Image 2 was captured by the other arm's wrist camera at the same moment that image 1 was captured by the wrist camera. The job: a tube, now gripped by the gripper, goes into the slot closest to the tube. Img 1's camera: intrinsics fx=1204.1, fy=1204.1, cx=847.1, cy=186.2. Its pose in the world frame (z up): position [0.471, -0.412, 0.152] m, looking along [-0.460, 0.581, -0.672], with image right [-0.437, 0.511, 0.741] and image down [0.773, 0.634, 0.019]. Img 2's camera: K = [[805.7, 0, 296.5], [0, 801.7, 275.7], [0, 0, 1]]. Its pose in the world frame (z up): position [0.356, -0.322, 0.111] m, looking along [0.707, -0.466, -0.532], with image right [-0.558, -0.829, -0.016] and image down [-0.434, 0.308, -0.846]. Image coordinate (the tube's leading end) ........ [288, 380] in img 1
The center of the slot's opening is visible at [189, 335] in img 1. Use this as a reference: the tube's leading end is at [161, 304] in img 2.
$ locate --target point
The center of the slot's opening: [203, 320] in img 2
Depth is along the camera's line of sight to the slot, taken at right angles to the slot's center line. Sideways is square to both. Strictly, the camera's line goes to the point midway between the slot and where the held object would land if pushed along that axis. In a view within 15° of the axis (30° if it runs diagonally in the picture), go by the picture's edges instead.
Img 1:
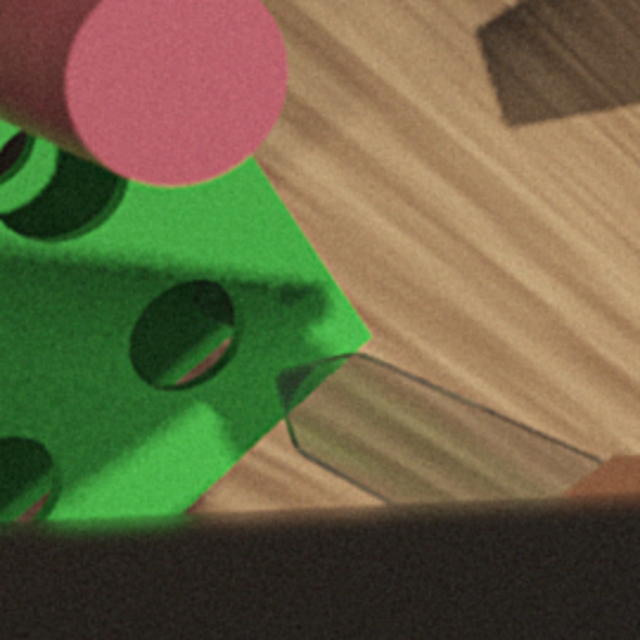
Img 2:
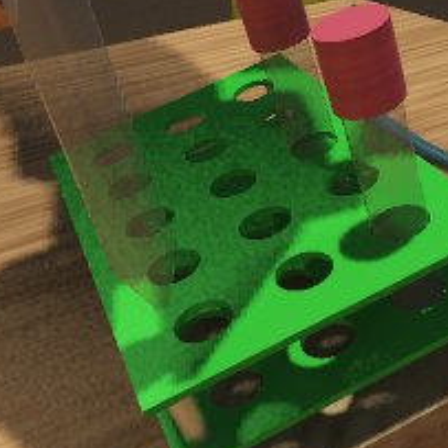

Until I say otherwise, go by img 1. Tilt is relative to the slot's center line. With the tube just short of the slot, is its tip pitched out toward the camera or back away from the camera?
Back away from the camera

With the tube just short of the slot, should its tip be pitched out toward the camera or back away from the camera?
Out toward the camera

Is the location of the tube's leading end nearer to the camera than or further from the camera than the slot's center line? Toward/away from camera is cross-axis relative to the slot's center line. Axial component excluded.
further

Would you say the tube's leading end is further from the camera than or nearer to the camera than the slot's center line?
further
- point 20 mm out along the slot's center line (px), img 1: [320, 408]
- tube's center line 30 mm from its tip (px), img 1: [494, 484]
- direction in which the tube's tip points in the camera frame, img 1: [-0.80, -0.18, 0.58]
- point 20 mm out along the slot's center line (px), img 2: [158, 227]
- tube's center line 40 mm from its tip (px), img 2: [71, 68]
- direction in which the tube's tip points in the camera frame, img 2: [0.20, 0.80, 0.57]
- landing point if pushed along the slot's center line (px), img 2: [180, 341]
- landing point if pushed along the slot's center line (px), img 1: [236, 352]

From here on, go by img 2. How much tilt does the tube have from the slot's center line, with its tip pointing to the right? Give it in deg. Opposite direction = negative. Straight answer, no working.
-5
